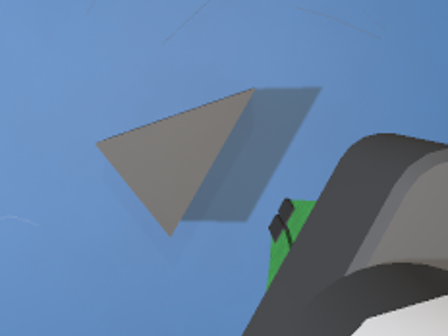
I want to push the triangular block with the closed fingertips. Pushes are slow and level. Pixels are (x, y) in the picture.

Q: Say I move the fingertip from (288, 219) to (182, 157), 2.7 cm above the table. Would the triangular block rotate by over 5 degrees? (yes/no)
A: no
